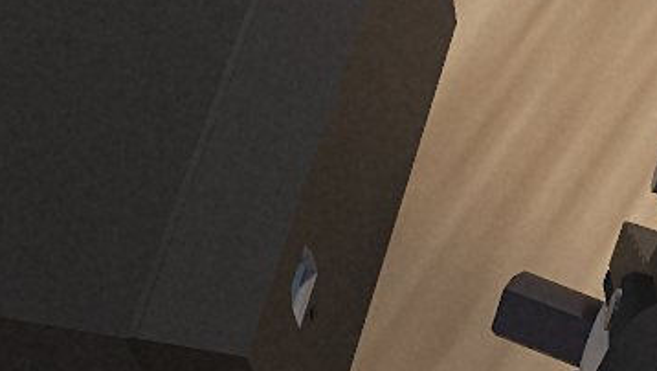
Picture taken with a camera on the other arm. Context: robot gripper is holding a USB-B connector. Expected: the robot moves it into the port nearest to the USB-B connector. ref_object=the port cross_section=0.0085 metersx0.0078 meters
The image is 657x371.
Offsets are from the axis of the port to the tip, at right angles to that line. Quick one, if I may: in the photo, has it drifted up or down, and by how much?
Up, 1.6 mm

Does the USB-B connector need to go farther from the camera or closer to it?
Closer to the camera, by 1.4 mm.

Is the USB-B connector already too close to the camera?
No

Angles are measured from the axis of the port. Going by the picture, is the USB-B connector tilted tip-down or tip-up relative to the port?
tip-up

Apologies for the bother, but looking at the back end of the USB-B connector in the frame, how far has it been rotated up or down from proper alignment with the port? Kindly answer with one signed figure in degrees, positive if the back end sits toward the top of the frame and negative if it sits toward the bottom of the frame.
-12°

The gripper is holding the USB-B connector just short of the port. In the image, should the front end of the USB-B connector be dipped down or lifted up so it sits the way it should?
down
